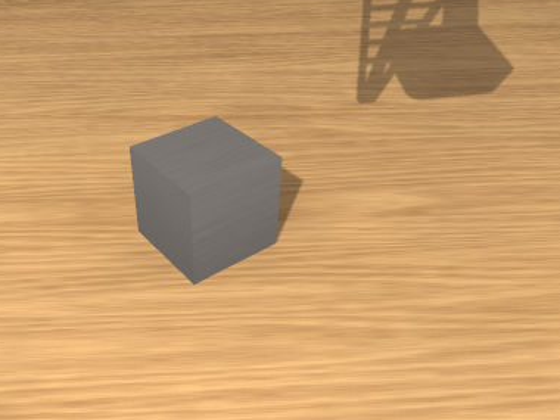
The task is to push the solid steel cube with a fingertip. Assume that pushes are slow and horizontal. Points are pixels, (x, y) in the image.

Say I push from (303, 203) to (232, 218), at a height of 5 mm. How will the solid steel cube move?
It slides along with almost no turn.
